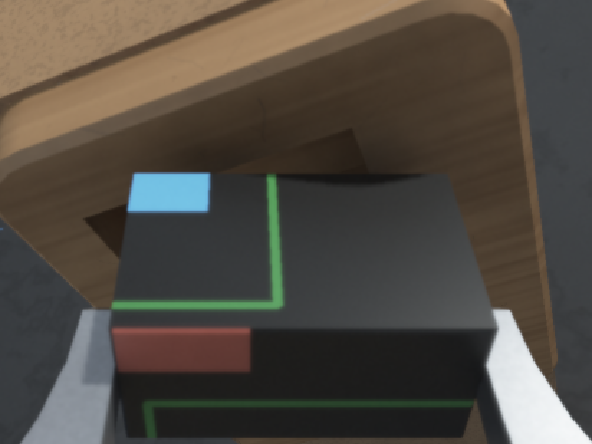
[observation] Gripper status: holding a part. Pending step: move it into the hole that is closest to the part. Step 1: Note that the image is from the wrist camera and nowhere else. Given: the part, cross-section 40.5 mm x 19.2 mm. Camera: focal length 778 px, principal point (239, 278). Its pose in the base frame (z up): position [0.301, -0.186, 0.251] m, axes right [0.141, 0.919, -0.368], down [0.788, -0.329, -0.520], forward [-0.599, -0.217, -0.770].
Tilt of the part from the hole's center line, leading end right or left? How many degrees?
3° right

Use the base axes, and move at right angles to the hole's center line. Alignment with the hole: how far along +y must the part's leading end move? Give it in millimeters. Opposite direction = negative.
-9

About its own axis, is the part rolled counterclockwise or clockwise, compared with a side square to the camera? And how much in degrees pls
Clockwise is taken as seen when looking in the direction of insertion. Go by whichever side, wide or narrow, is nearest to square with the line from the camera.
5° clockwise

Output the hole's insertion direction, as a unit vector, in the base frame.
[-1.00, 0.07, 0.00]

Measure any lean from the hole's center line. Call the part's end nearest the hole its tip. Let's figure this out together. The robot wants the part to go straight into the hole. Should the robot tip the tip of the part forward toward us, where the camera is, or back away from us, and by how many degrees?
Forward toward us, 11 degrees.

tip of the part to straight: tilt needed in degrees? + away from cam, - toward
-11°

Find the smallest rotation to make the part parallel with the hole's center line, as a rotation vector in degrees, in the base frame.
[1, 12, 0]

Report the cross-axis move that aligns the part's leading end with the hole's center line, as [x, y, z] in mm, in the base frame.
[-0.6, -8.5, -4.2]

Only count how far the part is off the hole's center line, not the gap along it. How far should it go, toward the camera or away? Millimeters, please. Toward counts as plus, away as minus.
-6 mm

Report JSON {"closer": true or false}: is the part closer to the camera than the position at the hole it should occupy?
{"closer": true}

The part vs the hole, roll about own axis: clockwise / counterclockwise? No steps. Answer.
Clockwise

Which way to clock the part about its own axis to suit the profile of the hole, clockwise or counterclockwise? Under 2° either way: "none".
Counterclockwise

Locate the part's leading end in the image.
(287, 229)

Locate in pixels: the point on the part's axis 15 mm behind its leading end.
(293, 306)

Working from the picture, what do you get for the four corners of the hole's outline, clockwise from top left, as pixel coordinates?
(82, 218), (351, 127), (385, 215), (145, 288)

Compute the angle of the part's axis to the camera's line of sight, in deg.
40

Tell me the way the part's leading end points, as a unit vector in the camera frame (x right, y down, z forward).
[0.00, -0.69, 0.73]

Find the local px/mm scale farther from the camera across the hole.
4.3

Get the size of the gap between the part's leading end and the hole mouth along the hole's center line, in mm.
9

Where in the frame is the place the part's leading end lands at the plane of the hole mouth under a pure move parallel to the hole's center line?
(280, 182)

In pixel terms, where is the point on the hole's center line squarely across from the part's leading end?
(241, 263)
